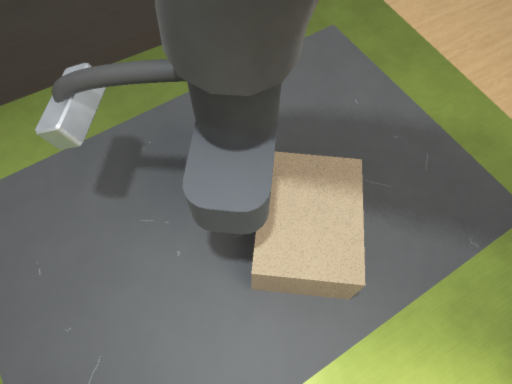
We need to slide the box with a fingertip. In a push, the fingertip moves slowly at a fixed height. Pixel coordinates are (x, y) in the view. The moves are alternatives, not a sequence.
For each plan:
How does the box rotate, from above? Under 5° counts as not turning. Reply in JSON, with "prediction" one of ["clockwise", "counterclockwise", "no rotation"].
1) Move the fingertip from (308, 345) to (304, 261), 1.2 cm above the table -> {"prediction": "no rotation"}
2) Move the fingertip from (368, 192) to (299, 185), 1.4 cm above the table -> {"prediction": "counterclockwise"}
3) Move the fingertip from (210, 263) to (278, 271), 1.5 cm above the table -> {"prediction": "counterclockwise"}
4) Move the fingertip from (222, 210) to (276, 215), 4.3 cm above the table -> {"prediction": "no rotation"}
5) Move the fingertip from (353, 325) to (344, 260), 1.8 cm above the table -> {"prediction": "counterclockwise"}
